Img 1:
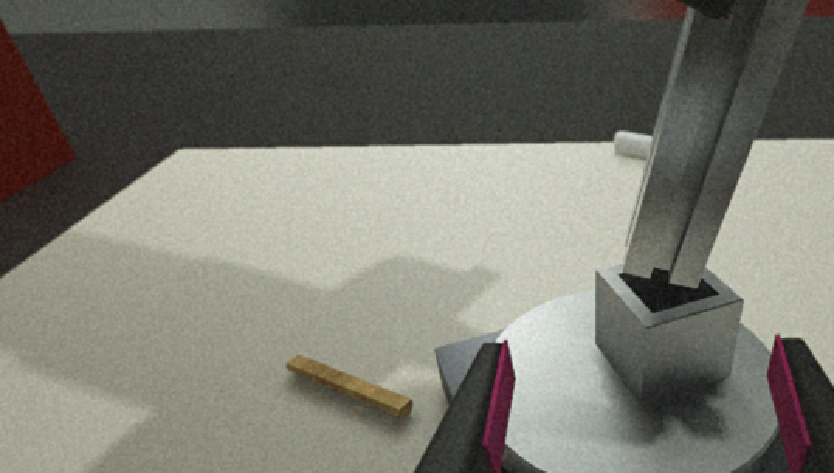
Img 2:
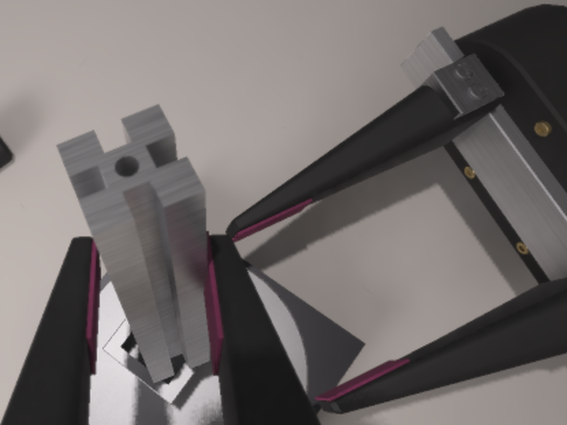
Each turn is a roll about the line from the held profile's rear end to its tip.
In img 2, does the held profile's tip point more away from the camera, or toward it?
Away
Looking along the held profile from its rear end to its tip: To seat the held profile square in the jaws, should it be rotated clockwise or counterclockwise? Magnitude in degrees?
21° clockwise
